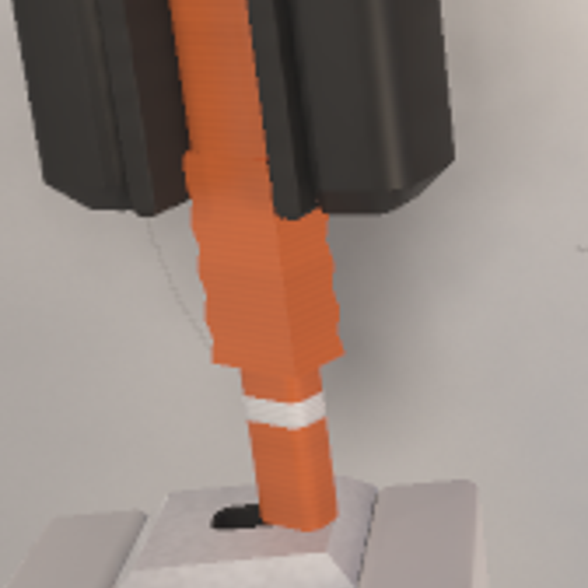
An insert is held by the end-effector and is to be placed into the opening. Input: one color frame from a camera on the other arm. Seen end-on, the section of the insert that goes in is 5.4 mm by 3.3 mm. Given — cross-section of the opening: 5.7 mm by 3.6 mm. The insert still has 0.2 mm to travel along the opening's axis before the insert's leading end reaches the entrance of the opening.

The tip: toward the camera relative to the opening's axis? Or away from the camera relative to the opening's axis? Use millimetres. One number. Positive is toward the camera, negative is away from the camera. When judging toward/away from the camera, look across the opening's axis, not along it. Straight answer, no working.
+2.1

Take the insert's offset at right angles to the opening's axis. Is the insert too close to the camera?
Yes.

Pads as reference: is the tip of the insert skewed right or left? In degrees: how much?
0°

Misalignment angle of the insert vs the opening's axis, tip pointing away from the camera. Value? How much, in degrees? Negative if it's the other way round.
0

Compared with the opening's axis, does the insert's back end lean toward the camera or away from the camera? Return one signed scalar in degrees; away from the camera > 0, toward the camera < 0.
0

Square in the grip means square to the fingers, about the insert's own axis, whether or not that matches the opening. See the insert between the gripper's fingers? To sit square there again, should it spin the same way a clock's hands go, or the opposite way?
It should spin the opposite way to a clock's hands, by 14°.

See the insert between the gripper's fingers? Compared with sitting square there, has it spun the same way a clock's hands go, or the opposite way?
It has spun the same way as a clock's hands, by 14°.

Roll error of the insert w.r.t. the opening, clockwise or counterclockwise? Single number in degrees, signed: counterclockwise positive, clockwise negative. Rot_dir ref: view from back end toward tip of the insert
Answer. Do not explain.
-35

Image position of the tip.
[300, 518]

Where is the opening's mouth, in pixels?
[256, 515]

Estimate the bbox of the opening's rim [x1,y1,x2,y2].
[213, 502, 297, 528]

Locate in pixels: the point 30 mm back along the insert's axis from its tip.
[242, 97]

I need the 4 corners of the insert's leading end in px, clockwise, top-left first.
[255, 521], [287, 502], [345, 515], [313, 534]

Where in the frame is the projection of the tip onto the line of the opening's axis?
[255, 513]

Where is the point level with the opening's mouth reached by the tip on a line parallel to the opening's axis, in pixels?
[300, 520]

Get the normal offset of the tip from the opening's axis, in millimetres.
3.6 mm
